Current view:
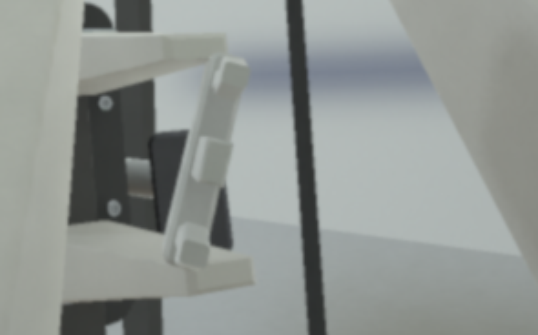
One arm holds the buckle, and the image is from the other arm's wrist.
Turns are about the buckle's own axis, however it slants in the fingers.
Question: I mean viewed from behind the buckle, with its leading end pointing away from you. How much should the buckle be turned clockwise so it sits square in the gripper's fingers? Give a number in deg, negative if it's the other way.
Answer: 19.8
